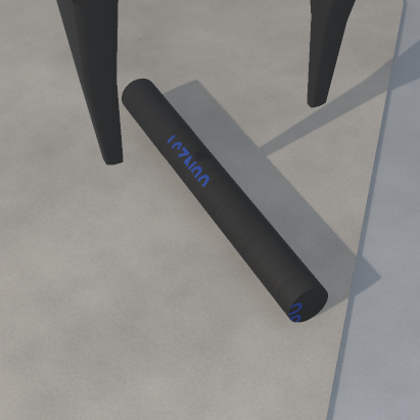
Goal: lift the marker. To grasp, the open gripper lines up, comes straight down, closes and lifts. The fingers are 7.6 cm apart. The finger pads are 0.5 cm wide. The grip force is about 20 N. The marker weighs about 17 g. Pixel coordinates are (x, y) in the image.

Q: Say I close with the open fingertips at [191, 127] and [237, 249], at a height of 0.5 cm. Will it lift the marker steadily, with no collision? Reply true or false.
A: false
